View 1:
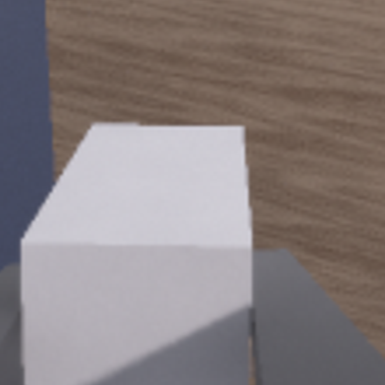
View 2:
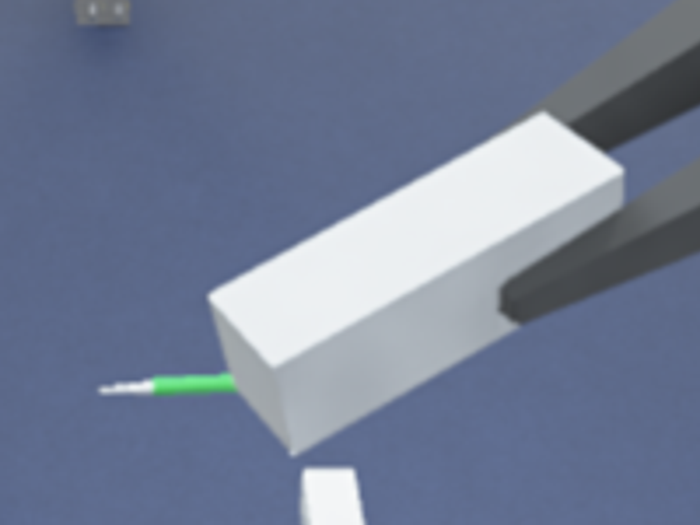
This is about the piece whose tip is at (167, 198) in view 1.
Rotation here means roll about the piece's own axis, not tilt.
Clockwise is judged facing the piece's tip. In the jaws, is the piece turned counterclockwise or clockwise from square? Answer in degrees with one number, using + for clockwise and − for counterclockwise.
-4
